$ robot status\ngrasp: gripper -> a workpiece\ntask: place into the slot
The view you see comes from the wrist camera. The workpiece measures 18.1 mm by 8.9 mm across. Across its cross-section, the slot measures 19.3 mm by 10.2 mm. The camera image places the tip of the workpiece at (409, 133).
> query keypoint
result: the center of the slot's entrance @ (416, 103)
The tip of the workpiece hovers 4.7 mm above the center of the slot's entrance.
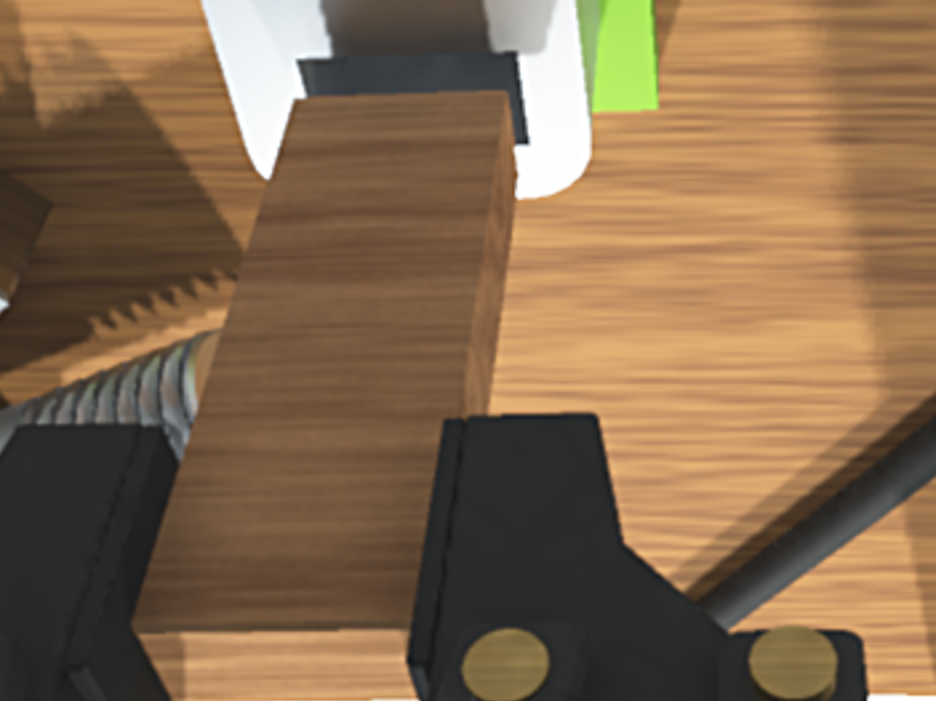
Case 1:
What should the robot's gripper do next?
It's lined up and straight, so guide it straight in.
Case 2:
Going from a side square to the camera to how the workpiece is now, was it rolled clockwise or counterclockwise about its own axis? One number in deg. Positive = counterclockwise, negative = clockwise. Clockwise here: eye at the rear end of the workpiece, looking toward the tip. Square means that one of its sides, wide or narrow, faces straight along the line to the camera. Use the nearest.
+19
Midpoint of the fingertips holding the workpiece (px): (330, 498)
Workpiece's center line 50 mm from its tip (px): (305, 618)
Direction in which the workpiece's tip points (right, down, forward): [0.02, -0.73, 0.68]
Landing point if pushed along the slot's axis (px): (416, 100)
